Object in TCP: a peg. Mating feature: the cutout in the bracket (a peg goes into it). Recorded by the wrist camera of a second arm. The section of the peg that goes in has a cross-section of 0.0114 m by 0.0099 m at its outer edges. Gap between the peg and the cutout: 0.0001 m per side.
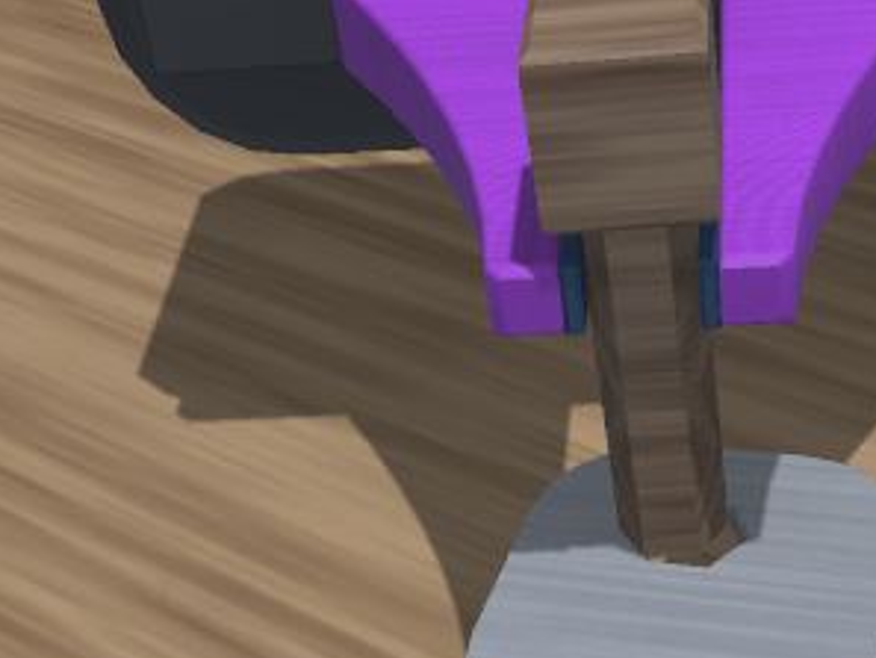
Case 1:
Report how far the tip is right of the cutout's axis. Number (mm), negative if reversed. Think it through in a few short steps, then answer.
Tip at x=673, y=526, cutout at x=690, y=530
Gap along the axis ≈ 0.3 mm
Pushed straight in, it lands at x=673, y=528
Its miss has a component of 16.3 px left
Scale that way ≈ 9.66 px/mm
Offset = 16.3 / 9.66 = 1.7 mm
So: -1.7
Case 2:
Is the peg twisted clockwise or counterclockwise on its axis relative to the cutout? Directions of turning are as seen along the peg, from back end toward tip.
Counterclockwise
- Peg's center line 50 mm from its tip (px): x=622, y=78
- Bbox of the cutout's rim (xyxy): [637, 498, 743, 563]
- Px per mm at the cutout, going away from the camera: 6.0
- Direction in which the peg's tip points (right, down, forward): [0.11, 0.73, 0.67]
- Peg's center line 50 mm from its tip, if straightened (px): x=638, y=78
